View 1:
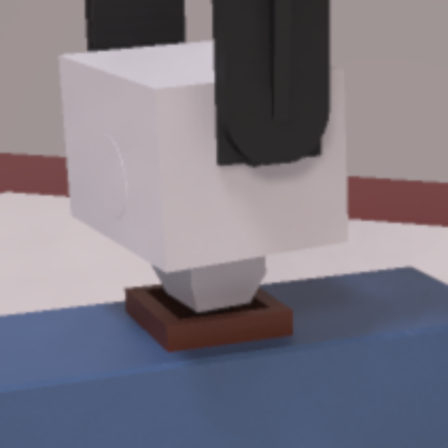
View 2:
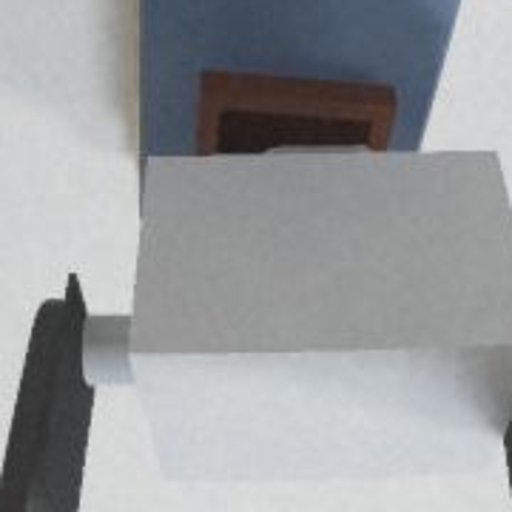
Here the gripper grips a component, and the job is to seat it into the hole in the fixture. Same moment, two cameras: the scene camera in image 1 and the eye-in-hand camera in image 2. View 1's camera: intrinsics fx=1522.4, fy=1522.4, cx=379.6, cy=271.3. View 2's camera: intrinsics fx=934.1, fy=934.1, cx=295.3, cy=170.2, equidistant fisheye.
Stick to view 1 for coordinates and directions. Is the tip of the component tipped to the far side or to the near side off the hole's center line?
Far side

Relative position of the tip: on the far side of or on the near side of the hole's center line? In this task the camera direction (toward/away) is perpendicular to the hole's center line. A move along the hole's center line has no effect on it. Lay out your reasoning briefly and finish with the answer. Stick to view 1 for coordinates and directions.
View 1: tip at [207, 297], hole at [206, 298]
View 2: tip at [317, 170], hole at [290, 157]
Let g be the gap along the axis, d the offset away from view 1's camera, and s the offset to the right in view 1
s ≈ 0.4 mm
In view 1 it looks 0.2 mm out along the axis: 0.97 g + 0.26 d = 0.2
In view 2 it looks 4.6 mm across the axis (right is positive): -0.92 d + 0.39 s = 4.6
Solving: g = 1.5 mm, d = -4.8 mm
=> Near side

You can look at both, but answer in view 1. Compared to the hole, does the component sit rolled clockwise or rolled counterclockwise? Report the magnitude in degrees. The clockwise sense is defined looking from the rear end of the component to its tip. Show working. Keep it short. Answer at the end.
Across its tip, its midline runs from [182, 302] to [233, 292]
Matched to the hole, that would run from [180, 301] to [234, 293]
So it's rolled about 6° counterclockwise
=> Counterclockwise, 6 deg

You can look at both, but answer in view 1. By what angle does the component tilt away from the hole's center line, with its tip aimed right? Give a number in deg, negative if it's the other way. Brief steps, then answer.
Tip at [207, 297]
30 mm back along its center line: [200, 153]
If it were straight, that would be at [201, 151]
The difference has a component of 1.7 px left
At about 5.07 px/mm, that's 1.7 / 5.07 = 0.3 mm
Its rear end leans asin(0.3 / 30) = 1° that way, so its tip points right
=> 1
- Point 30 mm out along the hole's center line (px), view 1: [200, 155]
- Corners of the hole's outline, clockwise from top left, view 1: [144, 290], [230, 279], [270, 307], [178, 319]
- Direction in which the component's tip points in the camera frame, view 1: [0.02, 0.96, 0.28]
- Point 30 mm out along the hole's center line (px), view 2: [289, 298]
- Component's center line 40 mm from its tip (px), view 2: [329, 373]
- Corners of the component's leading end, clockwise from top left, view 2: [270, 147], [365, 145], [361, 191], [272, 193]
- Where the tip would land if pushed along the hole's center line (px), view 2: [317, 163]
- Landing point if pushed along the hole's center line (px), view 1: [208, 304]
